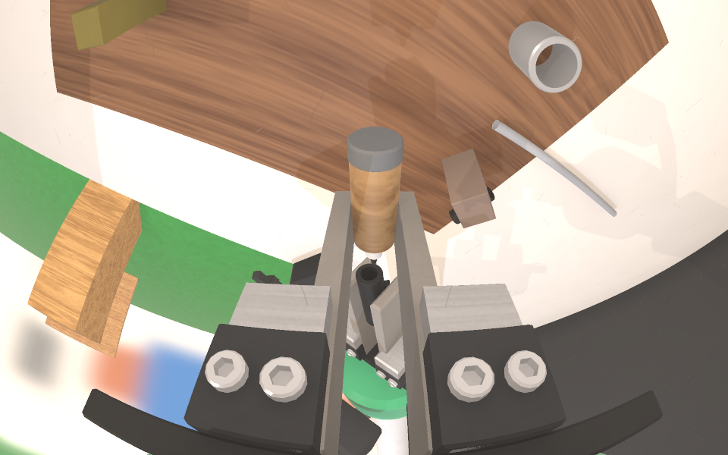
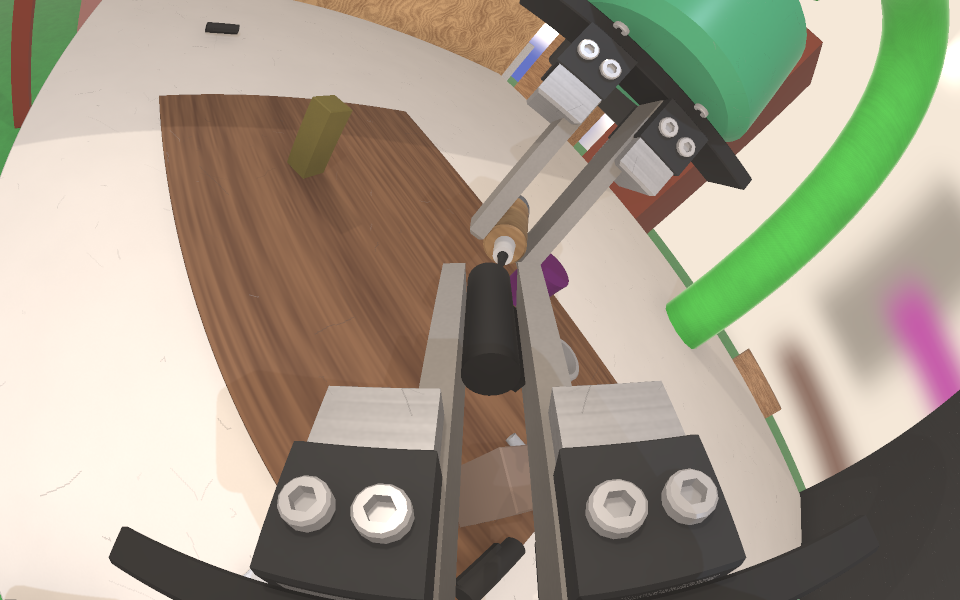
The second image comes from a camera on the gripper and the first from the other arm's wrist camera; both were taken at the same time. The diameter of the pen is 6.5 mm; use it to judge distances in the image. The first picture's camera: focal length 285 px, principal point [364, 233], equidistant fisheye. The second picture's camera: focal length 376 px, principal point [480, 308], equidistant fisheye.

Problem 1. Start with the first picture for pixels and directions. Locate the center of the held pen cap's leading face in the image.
[369, 273]
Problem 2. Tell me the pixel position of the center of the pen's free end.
[373, 261]
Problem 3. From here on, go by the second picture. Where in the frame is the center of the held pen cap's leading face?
[489, 280]
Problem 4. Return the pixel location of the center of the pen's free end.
[501, 263]
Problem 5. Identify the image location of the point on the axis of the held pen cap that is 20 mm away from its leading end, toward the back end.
[489, 328]
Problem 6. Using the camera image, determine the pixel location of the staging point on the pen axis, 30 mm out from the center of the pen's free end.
[488, 328]
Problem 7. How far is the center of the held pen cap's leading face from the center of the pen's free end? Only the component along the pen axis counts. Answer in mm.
9.7 mm
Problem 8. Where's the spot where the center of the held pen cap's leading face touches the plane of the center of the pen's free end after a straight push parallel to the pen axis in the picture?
[493, 263]
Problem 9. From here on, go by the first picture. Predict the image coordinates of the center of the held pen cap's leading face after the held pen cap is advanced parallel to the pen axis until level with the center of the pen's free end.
[369, 258]
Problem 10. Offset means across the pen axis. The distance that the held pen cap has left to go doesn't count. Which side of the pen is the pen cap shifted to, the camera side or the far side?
The far side, 1.5 mm.
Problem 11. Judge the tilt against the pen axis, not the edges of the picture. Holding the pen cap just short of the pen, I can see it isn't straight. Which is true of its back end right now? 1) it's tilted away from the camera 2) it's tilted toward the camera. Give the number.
2
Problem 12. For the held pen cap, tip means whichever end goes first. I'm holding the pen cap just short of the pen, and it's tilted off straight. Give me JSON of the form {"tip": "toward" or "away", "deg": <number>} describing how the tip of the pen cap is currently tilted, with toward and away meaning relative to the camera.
{"tip": "away", "deg": 4}
